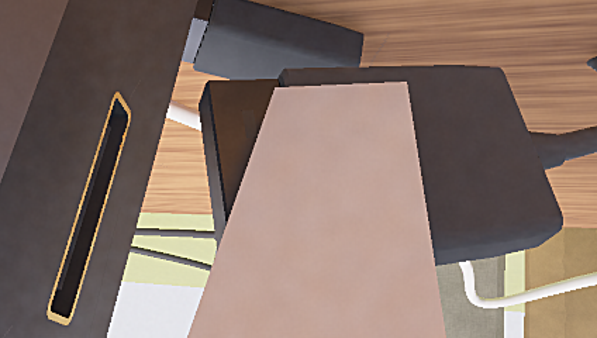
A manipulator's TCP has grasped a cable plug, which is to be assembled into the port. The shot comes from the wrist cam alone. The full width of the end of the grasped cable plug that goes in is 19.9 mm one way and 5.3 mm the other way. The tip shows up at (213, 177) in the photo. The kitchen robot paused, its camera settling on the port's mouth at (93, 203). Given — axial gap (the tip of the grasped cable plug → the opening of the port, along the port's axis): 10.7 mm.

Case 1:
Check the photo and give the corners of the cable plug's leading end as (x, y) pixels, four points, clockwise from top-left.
(206, 78), (232, 267), (221, 286), (197, 104)
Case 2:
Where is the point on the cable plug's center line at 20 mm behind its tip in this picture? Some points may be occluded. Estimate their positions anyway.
(391, 163)
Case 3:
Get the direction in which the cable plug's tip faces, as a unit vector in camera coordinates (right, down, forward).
[-0.92, -0.02, -0.40]
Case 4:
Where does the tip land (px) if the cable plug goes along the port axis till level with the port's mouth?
(109, 163)
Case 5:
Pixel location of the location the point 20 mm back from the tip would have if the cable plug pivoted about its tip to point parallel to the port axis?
(411, 203)
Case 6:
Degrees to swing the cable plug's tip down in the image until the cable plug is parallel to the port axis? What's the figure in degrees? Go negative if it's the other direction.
-12.3
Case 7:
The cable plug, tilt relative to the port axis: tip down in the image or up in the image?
Down
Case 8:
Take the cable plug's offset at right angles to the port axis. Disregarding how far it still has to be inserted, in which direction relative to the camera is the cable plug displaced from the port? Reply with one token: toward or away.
away
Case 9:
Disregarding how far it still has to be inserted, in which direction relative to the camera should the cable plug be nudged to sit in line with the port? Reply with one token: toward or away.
toward
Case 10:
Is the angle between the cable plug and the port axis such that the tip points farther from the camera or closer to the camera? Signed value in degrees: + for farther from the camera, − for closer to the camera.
-24.1
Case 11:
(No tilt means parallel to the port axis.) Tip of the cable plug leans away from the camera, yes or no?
No
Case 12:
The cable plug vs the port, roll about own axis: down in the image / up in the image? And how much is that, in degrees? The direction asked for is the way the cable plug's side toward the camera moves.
8.7° up
